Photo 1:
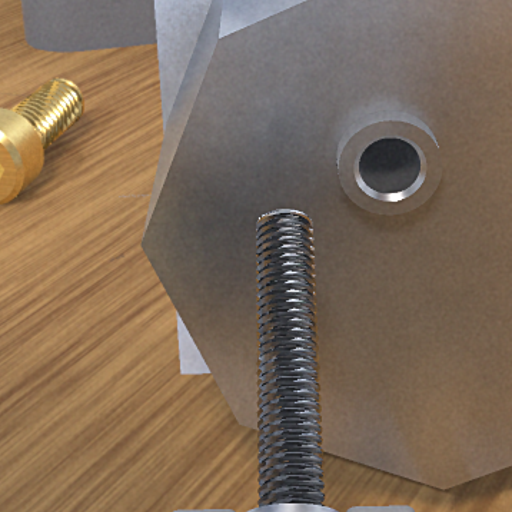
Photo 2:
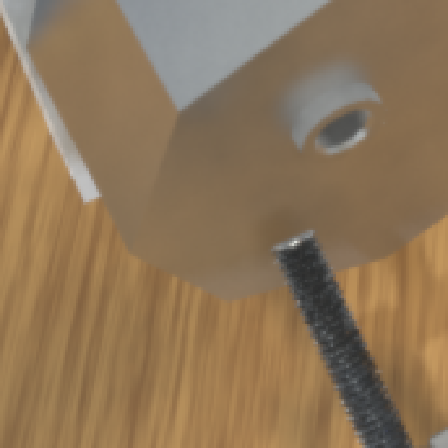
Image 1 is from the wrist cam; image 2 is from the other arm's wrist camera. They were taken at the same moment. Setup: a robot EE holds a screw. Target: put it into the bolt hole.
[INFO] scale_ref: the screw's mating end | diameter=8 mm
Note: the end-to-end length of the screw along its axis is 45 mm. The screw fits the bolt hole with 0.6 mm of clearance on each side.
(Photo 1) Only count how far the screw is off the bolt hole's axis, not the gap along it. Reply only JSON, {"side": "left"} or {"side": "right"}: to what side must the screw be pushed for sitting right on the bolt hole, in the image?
{"side": "right"}

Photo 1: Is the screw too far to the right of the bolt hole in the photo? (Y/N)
N

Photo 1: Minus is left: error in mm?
-15.9 mm

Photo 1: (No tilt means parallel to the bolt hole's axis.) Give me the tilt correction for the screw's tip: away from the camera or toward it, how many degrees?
Away from the camera, 30°

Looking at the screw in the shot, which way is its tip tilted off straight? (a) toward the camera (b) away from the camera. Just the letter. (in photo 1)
a

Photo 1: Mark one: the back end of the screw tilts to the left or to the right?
left

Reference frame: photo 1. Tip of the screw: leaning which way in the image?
Right
